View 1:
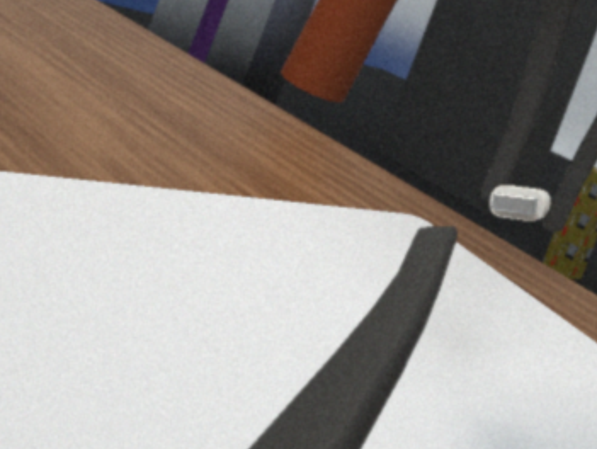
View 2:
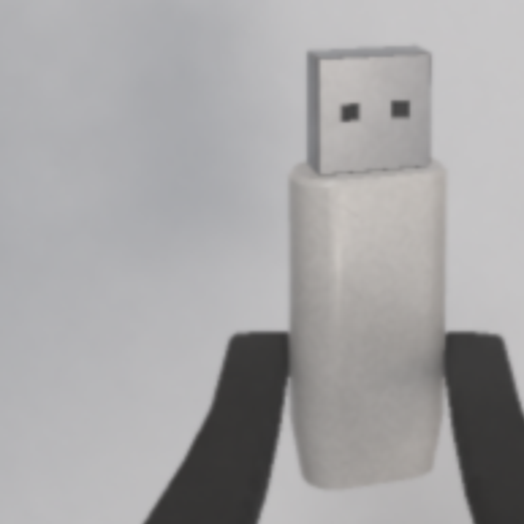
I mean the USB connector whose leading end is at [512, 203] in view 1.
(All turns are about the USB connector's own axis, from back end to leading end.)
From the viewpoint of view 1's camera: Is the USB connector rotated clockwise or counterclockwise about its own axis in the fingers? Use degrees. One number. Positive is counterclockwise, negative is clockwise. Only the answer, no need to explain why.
18
